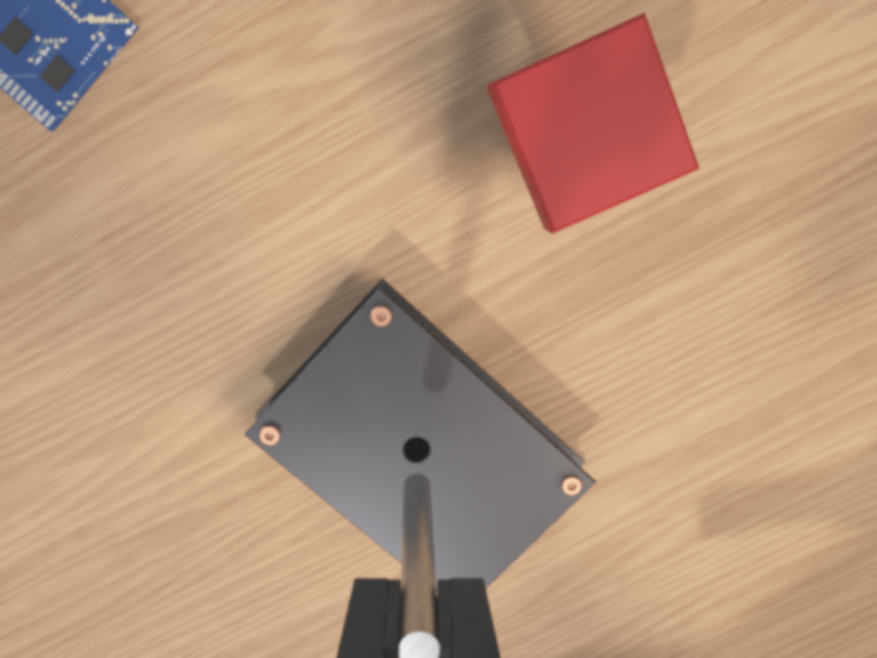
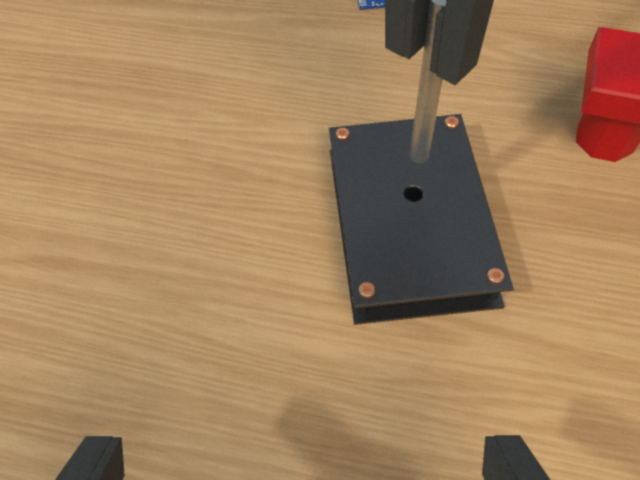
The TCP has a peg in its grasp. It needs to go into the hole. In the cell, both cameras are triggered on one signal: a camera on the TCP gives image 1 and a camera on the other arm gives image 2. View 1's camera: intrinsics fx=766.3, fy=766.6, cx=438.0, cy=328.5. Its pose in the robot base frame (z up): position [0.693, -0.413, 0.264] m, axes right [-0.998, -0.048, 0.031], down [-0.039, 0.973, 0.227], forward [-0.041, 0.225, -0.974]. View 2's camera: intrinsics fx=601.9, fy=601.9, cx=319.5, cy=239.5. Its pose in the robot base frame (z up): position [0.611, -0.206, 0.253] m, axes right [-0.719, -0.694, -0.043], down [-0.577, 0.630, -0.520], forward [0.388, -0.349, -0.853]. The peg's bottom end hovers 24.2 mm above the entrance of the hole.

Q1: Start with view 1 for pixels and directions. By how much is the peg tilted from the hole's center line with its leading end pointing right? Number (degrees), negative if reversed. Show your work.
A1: Leading end at x=417, y=486
50 mm back along its center line: x=418, y=594
If it were straight, that would be at x=418, y=594
The difference has a component of 0.3 px right
At about 5.07 px/mm, that's 0.3 / 5.07 = 0.1 mm
Its back end leans asin(0.1 / 50) = 0° that way
So: 0
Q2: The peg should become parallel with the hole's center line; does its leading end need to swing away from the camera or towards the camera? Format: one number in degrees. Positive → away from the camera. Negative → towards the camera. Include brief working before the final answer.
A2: If it were straight, the peg would be seen about 25° from end-on
It's seen about 25° from end-on
Its back end leans 25 - 25 = 0°
So: 0
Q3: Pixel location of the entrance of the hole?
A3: x=416, y=450
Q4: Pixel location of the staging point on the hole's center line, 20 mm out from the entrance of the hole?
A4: x=416, y=478
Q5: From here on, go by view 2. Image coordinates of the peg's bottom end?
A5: x=419, y=155
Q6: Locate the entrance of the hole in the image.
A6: x=413, y=193
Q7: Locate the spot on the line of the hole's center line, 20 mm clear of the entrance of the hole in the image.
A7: x=418, y=162
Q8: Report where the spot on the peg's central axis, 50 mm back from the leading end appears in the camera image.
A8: x=435, y=48
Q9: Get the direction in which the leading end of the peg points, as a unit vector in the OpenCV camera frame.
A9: [0.04, 0.52, 0.85]
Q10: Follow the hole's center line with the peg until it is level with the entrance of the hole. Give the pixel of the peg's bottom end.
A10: x=413, y=193
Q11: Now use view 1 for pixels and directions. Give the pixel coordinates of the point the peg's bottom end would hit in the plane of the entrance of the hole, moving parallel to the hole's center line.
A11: x=416, y=450
